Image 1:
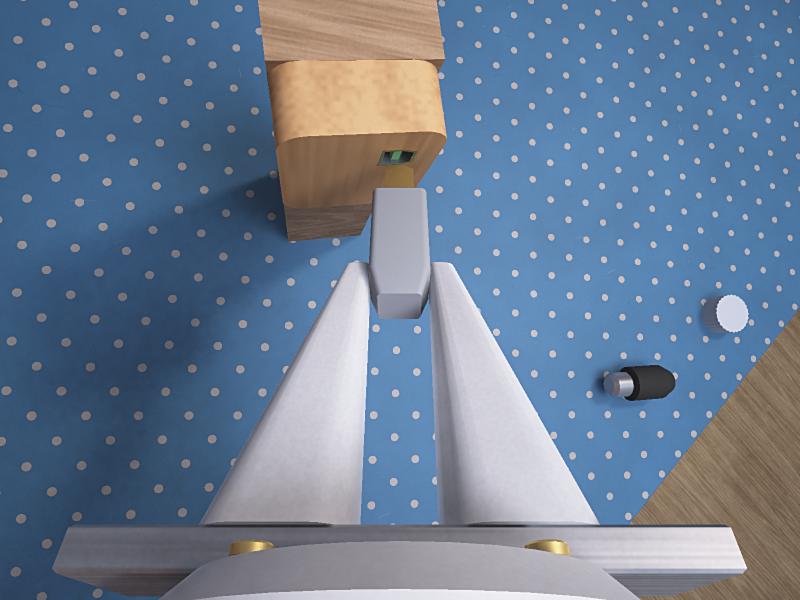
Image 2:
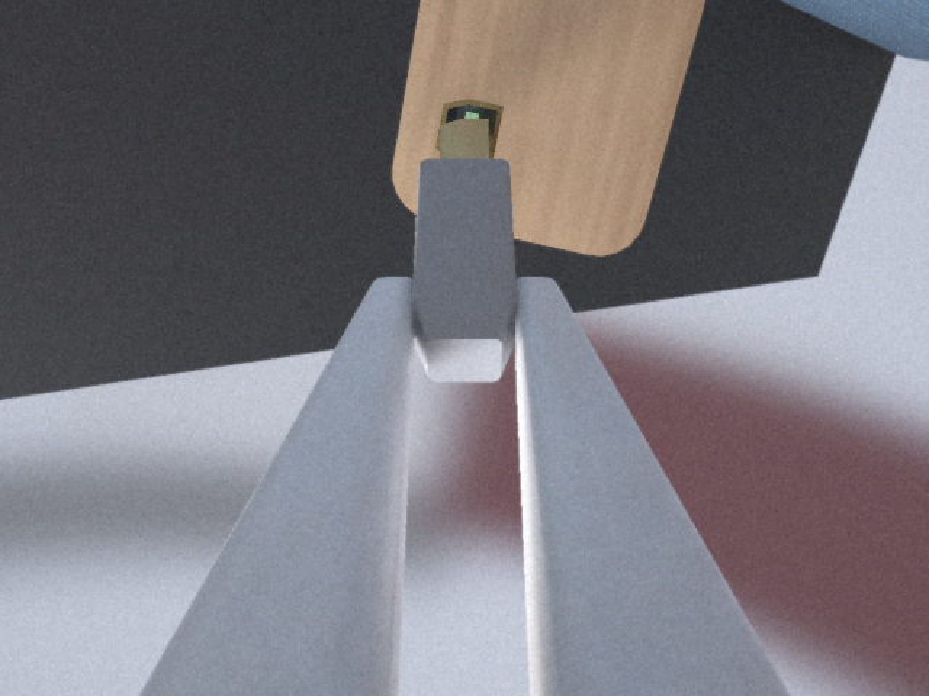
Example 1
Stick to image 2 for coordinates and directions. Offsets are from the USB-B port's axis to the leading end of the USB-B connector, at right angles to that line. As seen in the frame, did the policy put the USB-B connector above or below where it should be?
Below
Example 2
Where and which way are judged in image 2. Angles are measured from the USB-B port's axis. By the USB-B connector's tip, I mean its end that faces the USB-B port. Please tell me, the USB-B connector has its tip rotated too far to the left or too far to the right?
Too far to the left.
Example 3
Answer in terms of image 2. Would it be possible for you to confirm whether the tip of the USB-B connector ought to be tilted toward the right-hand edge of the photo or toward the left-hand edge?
It ought to be tilted toward the right-hand edge.
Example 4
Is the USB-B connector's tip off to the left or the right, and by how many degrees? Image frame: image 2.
The left, 6°
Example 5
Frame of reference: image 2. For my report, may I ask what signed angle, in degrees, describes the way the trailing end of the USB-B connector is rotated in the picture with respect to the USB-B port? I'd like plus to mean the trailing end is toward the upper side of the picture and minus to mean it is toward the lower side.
-34°
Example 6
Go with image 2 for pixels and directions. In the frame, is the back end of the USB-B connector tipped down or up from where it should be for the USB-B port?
down
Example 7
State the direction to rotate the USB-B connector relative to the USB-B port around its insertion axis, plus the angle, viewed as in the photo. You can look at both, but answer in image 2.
clockwise, 9°
